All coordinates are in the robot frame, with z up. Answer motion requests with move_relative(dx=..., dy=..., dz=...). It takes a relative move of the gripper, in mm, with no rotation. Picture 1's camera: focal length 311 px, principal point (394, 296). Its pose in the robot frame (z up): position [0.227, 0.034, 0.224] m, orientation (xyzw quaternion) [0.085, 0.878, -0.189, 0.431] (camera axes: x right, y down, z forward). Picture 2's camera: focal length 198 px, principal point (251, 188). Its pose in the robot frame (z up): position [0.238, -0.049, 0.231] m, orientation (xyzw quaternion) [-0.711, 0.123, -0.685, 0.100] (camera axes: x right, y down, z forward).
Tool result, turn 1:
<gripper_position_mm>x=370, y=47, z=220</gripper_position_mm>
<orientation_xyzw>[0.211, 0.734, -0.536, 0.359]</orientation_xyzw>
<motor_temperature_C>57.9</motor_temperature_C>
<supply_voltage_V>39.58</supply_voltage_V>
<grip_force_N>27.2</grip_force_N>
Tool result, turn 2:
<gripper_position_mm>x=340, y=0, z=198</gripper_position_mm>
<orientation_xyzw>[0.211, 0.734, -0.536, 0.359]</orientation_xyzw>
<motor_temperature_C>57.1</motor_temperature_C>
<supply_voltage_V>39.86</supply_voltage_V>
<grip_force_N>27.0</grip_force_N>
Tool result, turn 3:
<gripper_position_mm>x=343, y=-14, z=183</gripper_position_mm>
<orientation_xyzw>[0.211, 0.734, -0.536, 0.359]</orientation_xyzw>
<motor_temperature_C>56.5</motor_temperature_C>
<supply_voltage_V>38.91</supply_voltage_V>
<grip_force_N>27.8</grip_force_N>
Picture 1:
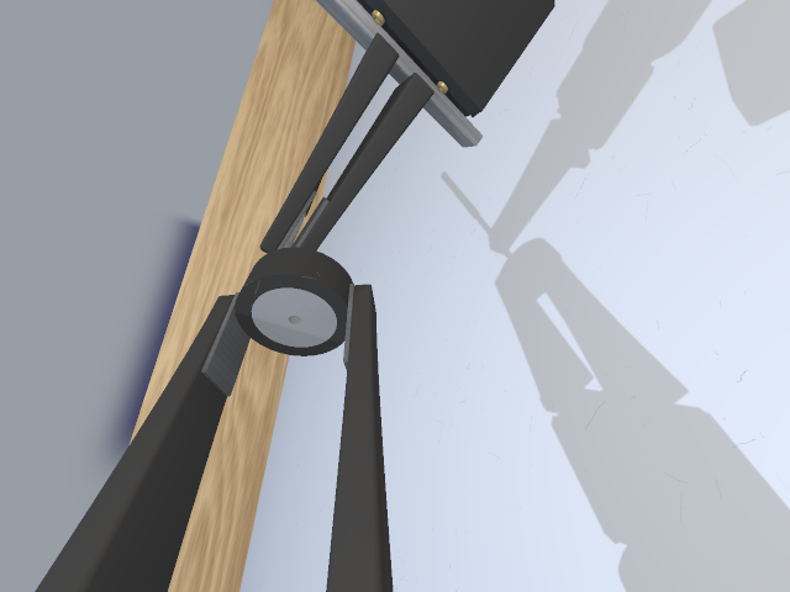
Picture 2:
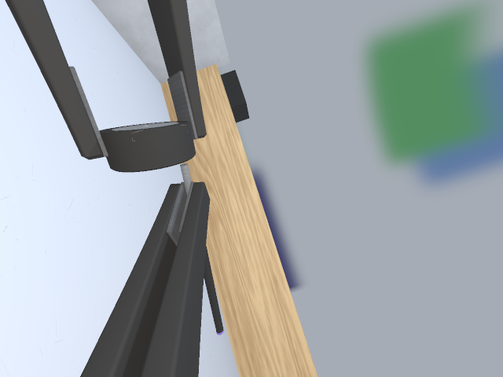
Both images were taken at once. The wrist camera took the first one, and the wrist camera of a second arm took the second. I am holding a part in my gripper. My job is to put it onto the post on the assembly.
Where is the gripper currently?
x=343, y=-14, z=183
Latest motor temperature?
56.5 C
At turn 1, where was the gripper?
x=370, y=47, z=220
